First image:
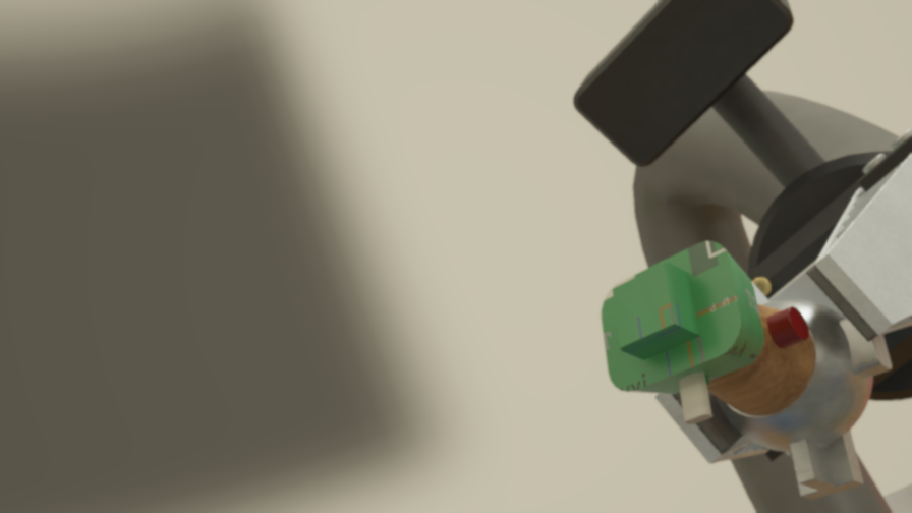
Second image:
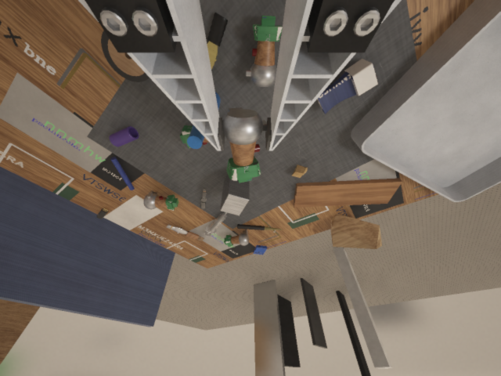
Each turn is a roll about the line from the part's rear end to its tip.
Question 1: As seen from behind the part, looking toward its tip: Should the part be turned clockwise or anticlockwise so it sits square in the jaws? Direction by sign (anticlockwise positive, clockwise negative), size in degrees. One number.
-18

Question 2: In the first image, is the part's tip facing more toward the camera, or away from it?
toward

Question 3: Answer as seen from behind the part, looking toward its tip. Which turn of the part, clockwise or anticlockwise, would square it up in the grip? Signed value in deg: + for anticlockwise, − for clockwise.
-18

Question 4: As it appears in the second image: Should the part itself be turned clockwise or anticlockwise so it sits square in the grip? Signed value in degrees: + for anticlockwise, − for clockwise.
-18

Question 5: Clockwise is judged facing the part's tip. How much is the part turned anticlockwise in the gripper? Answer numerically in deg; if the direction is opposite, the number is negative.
-18
